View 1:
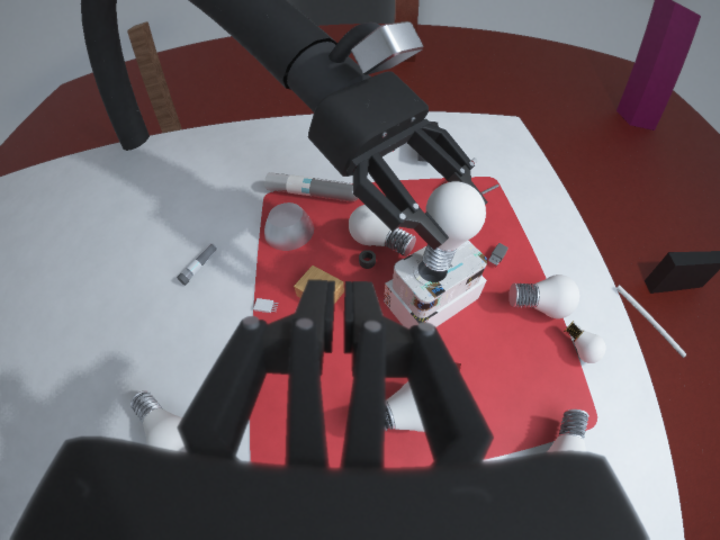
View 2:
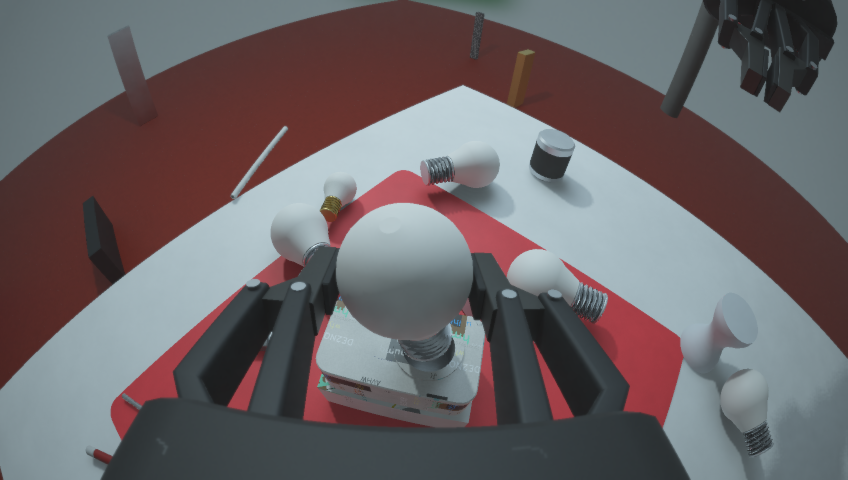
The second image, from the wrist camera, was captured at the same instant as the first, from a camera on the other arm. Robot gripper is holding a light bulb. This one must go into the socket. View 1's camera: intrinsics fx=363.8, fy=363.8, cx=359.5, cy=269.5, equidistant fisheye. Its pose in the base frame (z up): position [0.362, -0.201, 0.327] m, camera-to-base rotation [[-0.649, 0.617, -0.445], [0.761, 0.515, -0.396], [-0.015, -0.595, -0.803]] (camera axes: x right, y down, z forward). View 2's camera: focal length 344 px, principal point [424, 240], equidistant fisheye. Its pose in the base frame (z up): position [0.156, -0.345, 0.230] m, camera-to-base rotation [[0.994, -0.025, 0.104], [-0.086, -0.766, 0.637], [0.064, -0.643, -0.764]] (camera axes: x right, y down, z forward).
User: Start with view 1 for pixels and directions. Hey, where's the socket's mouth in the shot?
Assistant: [432, 270]
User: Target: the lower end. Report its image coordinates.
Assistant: [436, 261]
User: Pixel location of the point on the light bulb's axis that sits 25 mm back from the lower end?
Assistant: [444, 240]
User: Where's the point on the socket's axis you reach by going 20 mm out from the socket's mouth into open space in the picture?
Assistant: [436, 256]
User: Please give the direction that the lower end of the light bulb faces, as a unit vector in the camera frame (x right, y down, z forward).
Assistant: [-0.14, 0.68, 0.71]
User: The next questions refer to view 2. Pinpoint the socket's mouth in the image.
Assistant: [428, 346]
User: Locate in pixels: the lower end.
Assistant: [425, 338]
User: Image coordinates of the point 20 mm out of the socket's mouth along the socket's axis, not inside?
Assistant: [432, 330]
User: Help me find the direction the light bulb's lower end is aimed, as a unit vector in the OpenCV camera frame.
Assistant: [0.14, 0.66, 0.74]
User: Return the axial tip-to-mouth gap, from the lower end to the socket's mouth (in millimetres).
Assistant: 11
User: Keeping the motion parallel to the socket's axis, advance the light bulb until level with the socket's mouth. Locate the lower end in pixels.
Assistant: [424, 346]
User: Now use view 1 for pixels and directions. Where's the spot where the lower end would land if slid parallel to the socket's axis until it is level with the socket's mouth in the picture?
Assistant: [434, 268]
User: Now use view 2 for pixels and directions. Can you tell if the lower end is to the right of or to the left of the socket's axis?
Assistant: left
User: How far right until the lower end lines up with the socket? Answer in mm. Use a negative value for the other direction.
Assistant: 2
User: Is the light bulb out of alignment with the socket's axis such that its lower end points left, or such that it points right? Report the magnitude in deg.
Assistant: 12 degrees right
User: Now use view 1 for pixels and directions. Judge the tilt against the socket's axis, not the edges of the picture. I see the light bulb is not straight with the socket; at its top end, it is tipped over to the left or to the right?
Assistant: It is tipped to the right.
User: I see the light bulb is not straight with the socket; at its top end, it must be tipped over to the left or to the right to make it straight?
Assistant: It must be tipped to the left.
